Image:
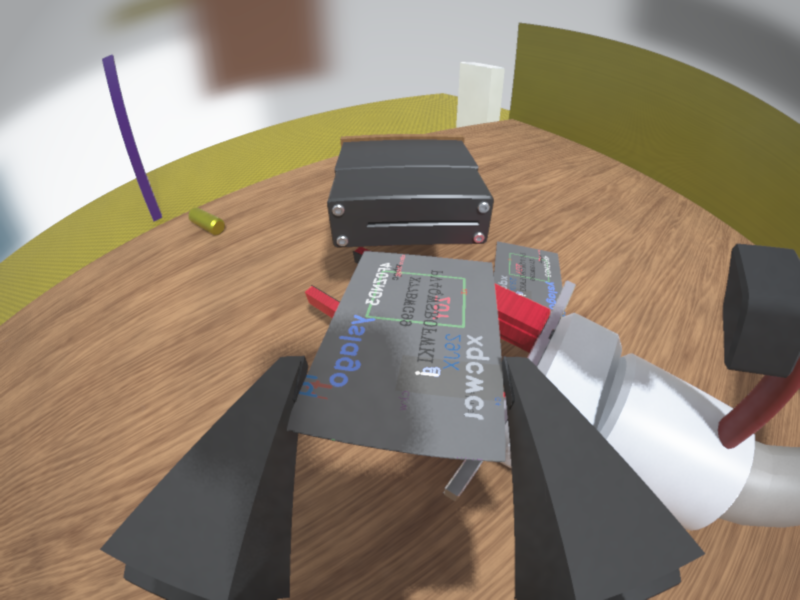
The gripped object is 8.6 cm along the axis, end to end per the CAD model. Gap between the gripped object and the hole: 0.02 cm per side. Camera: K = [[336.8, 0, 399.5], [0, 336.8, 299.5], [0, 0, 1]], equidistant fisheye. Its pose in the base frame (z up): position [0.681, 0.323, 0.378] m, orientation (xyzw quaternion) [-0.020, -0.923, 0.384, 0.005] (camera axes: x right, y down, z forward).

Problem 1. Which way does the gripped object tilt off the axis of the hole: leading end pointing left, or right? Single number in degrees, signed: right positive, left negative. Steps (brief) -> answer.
Leading end at [427, 257]
50 mm back along its center line: [411, 342]
If it were straight, that would be at [443, 355]
The difference has a component of 28.5 px left
At about 3.25 px/mm, that's 28.5 / 3.25 = 8.8 mm
Its rear end leans asin(8.8 / 50) = 10° that way, so its leading end points right
=> 10
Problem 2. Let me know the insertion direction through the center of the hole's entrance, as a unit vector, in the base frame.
[0.00, -1.00, 0.00]
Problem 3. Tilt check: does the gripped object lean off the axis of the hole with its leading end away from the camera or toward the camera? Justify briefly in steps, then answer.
Leading end at [427, 257]
50 mm back along its center line: [411, 342]
If it were straight, that would be at [443, 355]
The difference has a component of 13.9 px toward the camera
At about 1.93 px/mm, that's 13.9 / 1.93 = 7.2 mm
Its rear end leans asin(7.2 / 50) = 8° that way, so its leading end points away from the camera
=> away
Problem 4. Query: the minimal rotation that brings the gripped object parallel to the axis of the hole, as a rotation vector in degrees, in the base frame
[-6, 0, 11]
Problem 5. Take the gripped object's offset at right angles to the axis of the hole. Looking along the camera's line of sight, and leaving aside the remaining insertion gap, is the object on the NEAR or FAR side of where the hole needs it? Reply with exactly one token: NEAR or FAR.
NEAR
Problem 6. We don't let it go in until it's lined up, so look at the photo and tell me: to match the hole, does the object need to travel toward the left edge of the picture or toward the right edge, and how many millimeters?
Toward the right edge, 1.0 mm
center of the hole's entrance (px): [423, 223]
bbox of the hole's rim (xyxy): [369, 221, 476, 225]
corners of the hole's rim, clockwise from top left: [369, 223], [476, 221], [475, 223], [370, 225]
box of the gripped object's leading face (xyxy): [367, 251, 488, 263]
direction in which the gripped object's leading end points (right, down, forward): [0.16, -0.62, 0.77]
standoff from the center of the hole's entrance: 29.1 mm
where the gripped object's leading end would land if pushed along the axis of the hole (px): [421, 220]
